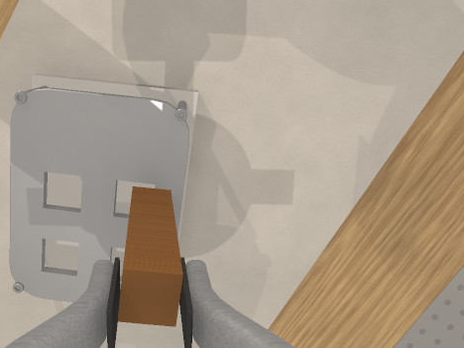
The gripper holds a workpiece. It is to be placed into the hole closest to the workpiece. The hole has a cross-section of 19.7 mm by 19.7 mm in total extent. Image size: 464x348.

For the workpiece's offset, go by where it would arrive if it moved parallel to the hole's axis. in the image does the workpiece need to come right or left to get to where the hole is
left
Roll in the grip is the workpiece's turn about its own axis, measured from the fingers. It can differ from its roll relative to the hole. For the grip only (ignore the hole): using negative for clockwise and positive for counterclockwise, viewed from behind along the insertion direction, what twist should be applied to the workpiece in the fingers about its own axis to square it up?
6°
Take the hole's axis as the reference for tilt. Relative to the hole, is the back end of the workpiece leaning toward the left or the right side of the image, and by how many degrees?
Toward the right side, 5 degrees
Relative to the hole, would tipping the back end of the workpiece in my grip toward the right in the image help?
No
